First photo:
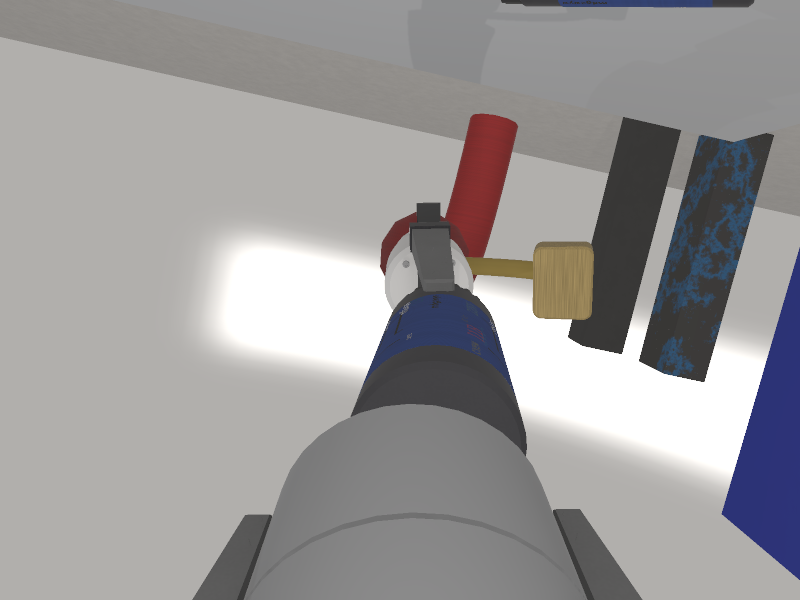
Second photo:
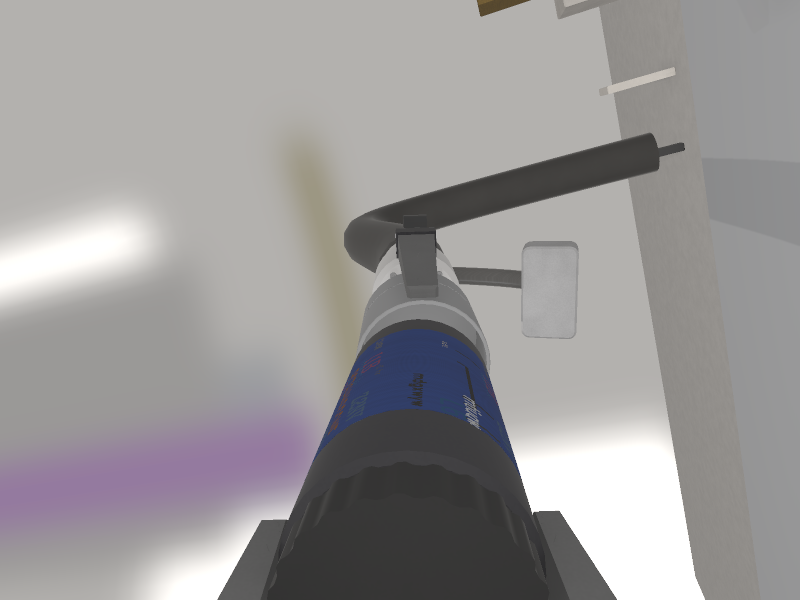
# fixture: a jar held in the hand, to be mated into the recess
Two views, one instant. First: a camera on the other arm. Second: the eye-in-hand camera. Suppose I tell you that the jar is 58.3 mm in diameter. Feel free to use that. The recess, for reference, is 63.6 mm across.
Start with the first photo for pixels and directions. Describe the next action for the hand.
Tilt the jar's rear end 4 degrees to the left and 3 degrees nearer to the camera, pivoting on its leading end. Move the jar 7.8 mm to the left and 3.4 mm nearer to the camera. Then guide it straight in.
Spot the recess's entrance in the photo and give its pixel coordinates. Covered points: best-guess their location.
[412, 525]
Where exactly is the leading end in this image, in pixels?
[435, 449]
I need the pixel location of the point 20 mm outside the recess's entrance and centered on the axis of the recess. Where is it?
[411, 478]
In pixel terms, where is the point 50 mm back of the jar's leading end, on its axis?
[438, 388]
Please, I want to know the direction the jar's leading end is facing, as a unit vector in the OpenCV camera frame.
[-0.09, 0.23, -0.97]
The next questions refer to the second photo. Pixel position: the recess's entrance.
[422, 365]
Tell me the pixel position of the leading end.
[419, 384]
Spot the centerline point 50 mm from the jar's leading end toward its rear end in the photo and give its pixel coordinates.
[416, 436]
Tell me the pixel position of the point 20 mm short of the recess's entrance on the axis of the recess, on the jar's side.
[424, 382]
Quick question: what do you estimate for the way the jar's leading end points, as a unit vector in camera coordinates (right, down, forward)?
[0.05, -0.20, 0.98]
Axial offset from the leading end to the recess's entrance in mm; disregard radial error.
40.1 mm
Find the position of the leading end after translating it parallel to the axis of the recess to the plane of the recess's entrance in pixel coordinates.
[416, 350]
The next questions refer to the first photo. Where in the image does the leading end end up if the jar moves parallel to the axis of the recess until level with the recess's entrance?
[444, 534]
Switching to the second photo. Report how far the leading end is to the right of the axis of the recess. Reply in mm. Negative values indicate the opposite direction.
-2.5
